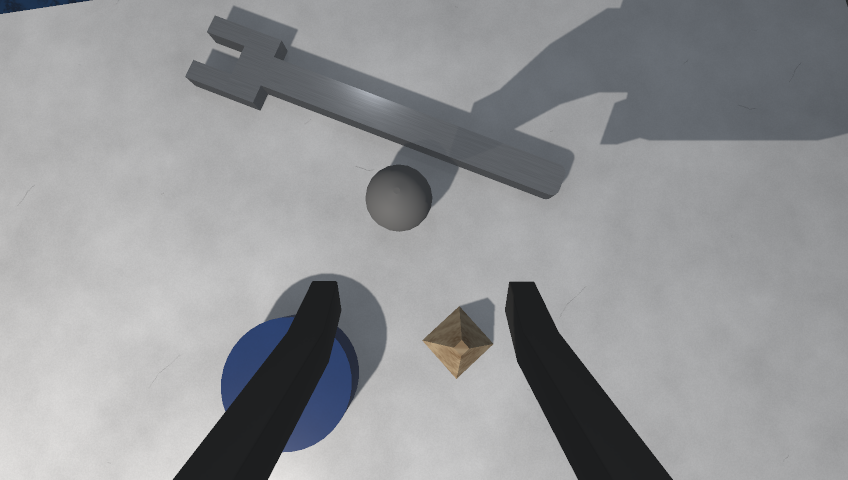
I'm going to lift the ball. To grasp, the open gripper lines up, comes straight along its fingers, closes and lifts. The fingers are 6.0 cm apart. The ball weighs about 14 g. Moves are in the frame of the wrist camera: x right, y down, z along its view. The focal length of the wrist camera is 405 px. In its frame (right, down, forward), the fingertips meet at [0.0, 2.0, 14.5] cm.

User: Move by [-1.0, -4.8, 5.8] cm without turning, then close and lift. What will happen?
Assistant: It slips out of the fingers as they lift.
